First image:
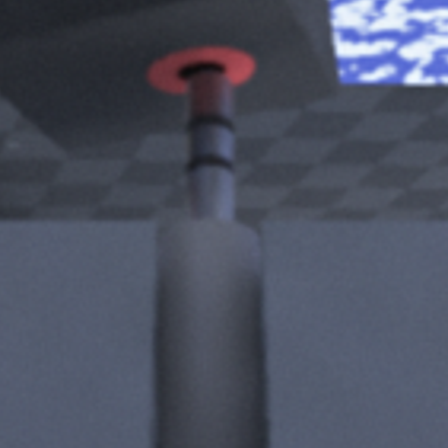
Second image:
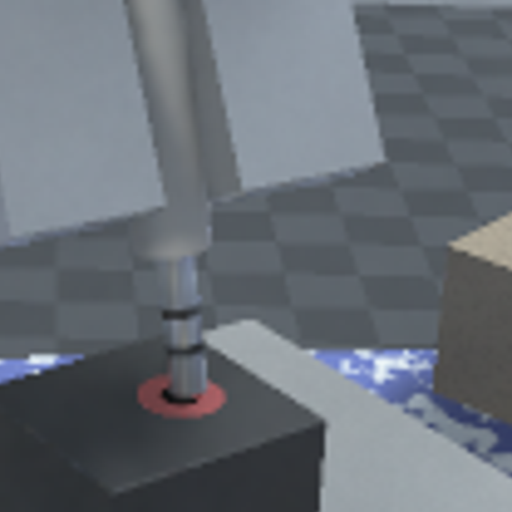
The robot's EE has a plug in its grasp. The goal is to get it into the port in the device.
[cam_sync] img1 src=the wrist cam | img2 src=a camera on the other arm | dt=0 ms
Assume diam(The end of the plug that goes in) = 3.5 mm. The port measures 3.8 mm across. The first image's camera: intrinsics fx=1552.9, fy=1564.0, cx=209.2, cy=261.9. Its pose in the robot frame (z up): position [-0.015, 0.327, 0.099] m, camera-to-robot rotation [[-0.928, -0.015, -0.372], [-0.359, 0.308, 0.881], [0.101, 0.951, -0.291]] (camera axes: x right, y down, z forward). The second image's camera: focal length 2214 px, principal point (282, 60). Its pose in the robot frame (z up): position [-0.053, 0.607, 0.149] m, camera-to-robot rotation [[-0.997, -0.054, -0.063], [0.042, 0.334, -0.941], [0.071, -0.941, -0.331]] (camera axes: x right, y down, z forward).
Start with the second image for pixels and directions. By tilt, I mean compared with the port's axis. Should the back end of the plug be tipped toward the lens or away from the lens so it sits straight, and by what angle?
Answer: Toward the lens, 8°

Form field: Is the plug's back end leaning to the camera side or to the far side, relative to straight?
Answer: The back end leans 8° to the far side.

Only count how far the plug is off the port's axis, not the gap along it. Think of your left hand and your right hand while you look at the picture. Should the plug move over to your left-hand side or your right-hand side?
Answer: It should move over to the left-hand side.

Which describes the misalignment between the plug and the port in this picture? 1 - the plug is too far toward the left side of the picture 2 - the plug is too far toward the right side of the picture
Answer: 2

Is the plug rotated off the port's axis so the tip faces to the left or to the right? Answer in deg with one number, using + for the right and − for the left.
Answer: +10

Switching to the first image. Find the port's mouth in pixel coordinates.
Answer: (201, 71)

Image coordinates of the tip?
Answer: (209, 79)

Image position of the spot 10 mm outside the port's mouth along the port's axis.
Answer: (214, 197)

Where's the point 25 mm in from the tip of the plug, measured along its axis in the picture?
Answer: (209, 386)

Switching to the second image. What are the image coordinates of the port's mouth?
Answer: (180, 396)

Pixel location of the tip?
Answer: (190, 394)

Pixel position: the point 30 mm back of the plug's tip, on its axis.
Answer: (153, 74)

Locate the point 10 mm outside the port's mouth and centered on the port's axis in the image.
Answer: (186, 297)

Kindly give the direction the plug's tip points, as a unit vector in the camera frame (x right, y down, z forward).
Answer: [0.10, 0.98, 0.19]

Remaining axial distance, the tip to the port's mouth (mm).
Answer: 0 mm

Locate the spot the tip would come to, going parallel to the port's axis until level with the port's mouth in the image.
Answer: (189, 398)

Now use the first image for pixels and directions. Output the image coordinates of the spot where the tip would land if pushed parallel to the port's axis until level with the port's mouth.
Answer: (209, 74)
